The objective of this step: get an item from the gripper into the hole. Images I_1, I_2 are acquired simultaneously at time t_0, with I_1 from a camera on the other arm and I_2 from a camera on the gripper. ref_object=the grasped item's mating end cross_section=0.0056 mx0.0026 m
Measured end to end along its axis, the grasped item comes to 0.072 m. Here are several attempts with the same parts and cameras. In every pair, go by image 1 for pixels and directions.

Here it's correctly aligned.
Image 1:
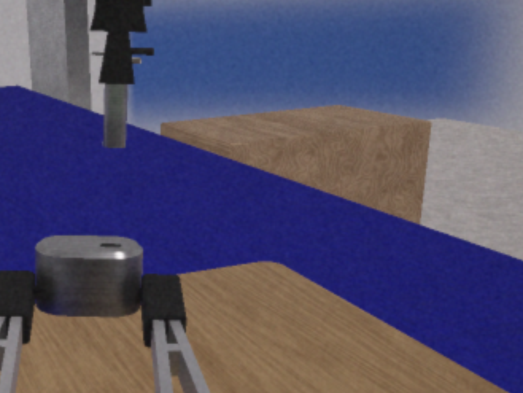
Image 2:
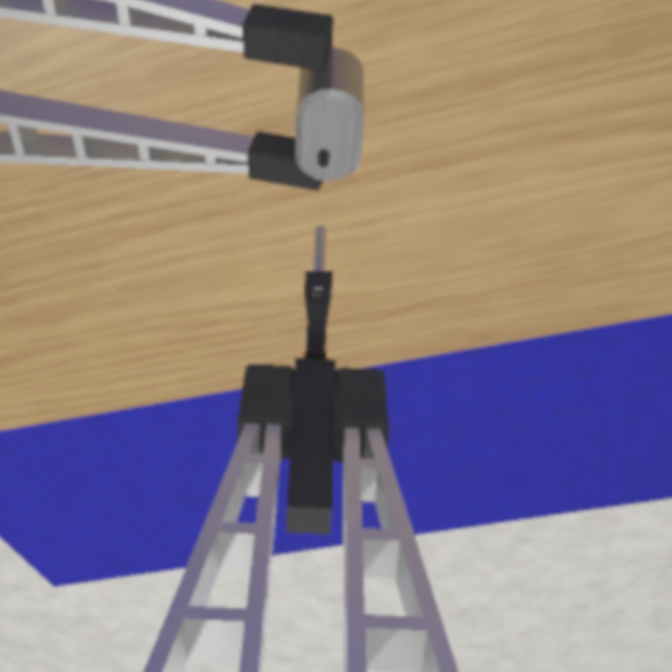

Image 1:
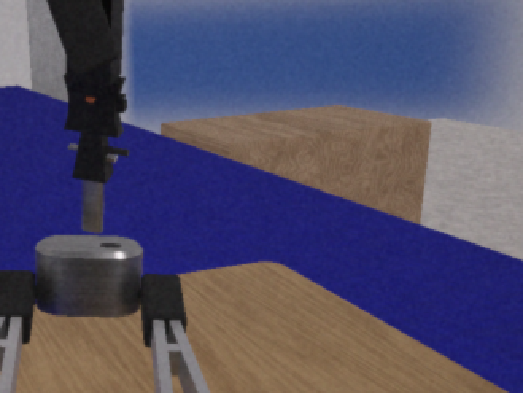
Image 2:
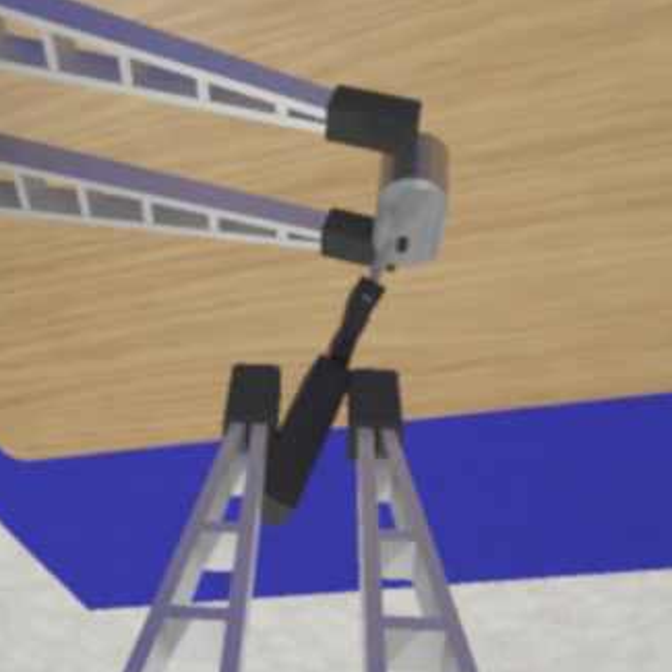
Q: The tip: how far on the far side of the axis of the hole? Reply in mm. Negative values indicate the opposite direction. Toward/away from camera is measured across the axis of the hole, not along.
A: -3.3
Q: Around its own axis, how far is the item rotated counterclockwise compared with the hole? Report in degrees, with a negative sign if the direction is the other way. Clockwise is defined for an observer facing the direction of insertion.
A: -19
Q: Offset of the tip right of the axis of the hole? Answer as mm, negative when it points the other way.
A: -4.7
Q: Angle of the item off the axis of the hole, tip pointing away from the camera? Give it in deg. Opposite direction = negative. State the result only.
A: +15
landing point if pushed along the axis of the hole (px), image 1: (91,248)
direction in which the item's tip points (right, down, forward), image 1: [-0.01, 0.81, 0.58]

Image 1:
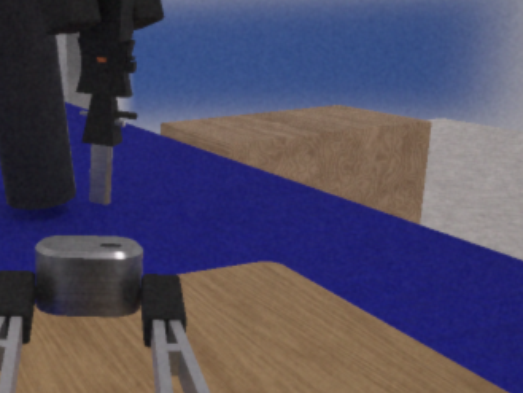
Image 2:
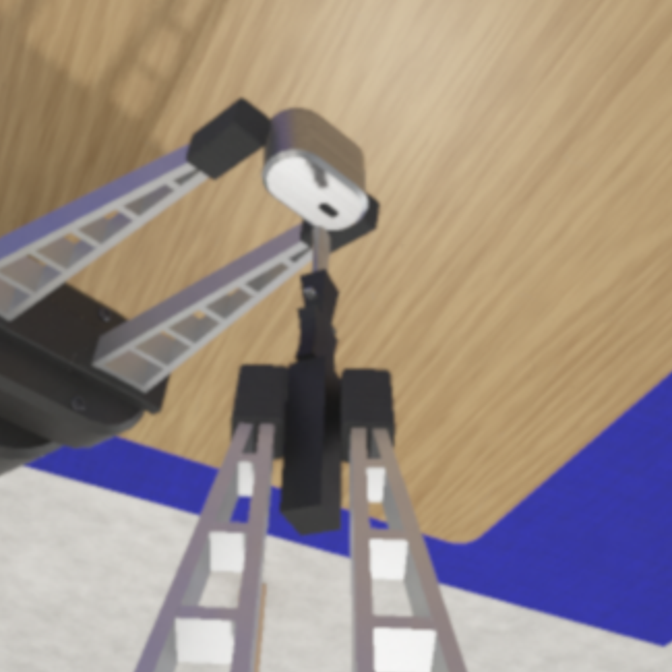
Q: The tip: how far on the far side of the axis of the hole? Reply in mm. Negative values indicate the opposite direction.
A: +0.9
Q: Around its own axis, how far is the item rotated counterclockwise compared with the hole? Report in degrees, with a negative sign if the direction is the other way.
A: -24
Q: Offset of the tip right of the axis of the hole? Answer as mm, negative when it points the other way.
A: -3.1
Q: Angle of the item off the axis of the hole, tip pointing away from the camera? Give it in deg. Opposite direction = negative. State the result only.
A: +3
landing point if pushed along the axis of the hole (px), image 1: (98,243)
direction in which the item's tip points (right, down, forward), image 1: [-0.03, 0.92, 0.40]

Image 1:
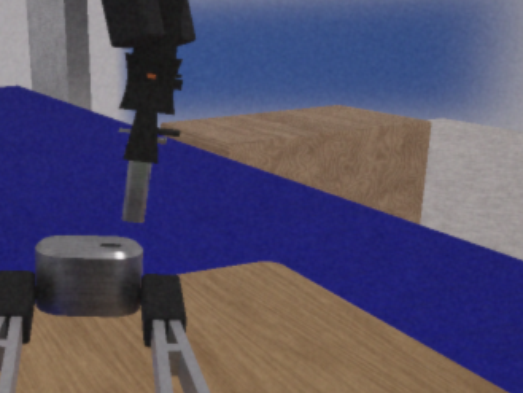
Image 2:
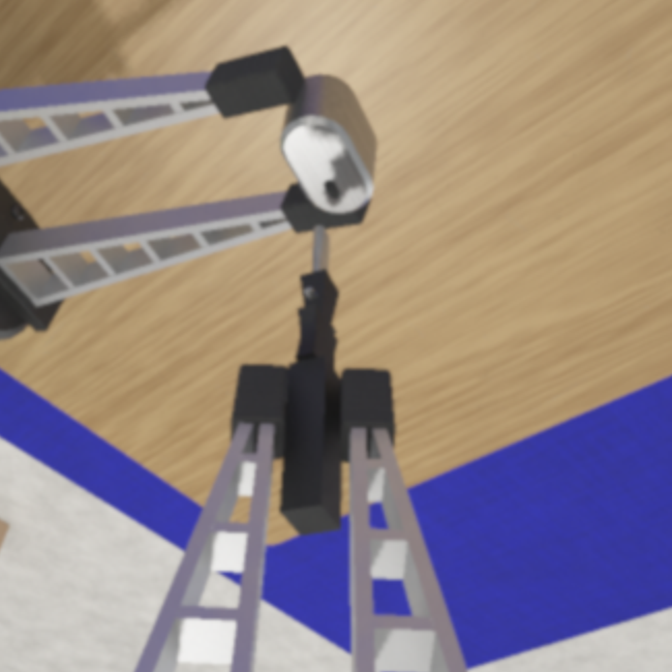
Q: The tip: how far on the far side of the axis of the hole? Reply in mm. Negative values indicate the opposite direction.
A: -3.9
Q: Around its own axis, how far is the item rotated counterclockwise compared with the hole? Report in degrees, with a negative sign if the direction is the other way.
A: -4
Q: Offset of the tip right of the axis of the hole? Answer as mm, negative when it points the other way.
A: +5.3
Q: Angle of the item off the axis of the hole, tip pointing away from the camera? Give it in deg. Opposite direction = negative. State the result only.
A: -3
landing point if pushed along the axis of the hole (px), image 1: (131,251)
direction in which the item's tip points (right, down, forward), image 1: [-0.11, 0.94, 0.31]
